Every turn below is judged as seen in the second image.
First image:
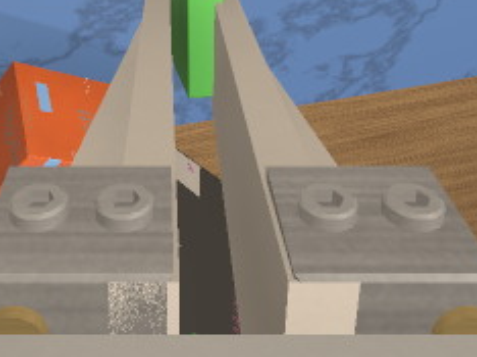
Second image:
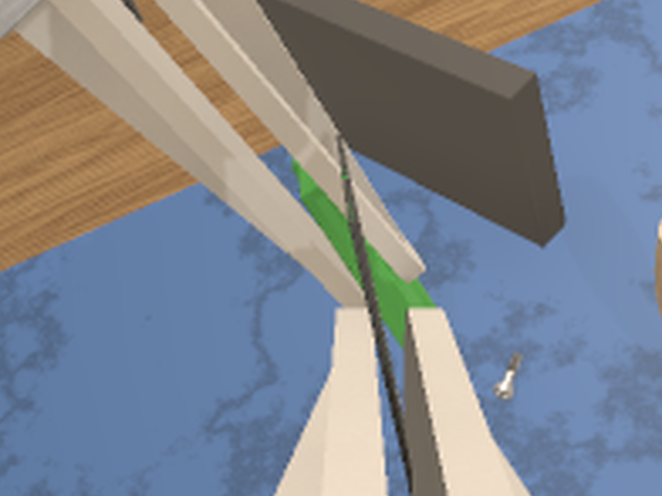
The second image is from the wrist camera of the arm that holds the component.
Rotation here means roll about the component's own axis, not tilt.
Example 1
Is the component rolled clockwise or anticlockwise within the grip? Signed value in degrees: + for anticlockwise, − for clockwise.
13
